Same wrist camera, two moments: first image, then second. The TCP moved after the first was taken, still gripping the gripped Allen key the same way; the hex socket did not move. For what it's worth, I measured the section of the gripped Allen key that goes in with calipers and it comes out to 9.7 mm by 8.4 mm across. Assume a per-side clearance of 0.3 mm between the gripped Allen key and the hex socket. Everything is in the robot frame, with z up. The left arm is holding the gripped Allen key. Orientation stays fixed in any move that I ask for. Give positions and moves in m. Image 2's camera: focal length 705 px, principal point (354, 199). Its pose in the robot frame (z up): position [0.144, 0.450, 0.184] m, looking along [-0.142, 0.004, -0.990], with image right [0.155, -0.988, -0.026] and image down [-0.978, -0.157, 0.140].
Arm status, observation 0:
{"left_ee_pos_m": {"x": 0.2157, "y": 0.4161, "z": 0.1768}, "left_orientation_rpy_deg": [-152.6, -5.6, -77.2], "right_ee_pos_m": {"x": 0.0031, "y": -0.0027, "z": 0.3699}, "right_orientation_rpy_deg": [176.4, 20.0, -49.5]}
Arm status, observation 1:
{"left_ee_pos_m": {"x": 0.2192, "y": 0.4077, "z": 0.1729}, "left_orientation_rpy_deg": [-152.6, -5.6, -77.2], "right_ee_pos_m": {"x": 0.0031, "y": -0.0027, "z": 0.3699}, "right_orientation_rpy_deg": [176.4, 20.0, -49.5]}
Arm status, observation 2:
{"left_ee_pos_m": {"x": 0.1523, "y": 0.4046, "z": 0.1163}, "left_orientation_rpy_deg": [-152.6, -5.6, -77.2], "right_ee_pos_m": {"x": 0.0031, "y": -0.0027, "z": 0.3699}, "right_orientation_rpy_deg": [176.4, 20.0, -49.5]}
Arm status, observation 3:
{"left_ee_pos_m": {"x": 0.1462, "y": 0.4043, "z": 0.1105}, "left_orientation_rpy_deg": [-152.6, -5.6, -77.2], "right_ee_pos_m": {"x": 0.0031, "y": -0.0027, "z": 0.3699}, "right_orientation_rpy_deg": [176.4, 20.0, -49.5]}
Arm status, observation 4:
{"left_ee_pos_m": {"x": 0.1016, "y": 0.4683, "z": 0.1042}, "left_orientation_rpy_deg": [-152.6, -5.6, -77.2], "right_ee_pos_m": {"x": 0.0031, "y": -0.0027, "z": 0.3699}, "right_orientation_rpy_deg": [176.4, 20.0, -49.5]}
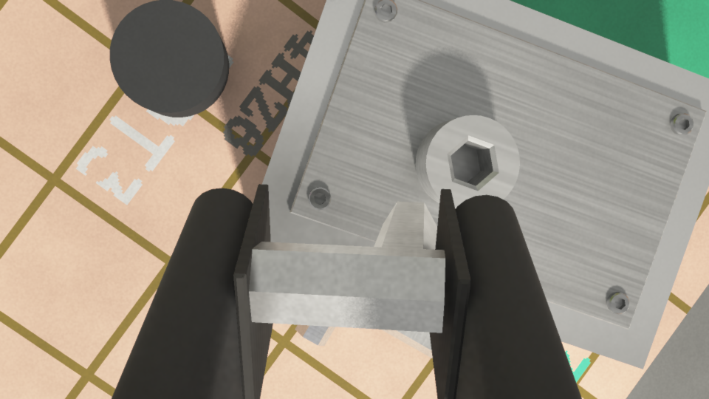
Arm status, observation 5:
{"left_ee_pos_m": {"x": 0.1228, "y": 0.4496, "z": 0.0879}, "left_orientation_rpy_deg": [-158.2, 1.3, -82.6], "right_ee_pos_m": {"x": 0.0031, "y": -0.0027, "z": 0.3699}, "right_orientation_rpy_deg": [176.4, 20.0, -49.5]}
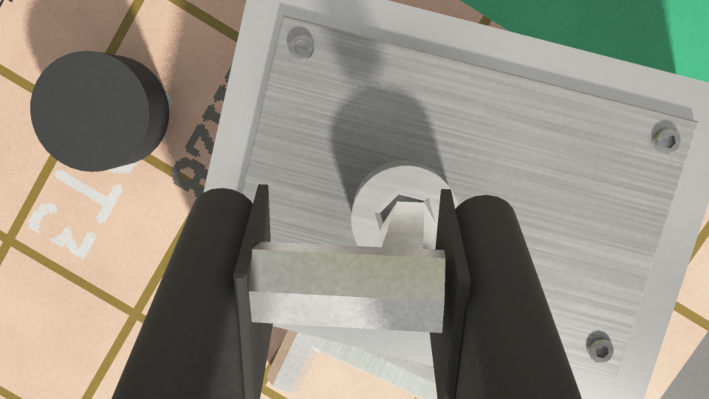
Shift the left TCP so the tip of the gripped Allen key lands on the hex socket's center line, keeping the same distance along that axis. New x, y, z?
{"x": 0.1218, "y": 0.4497, "z": 0.0879}

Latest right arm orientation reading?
[176.4, 20.0, -49.5]

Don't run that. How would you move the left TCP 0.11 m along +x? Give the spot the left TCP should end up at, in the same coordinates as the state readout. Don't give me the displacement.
{"x": 0.2328, "y": 0.4496, "z": 0.0879}
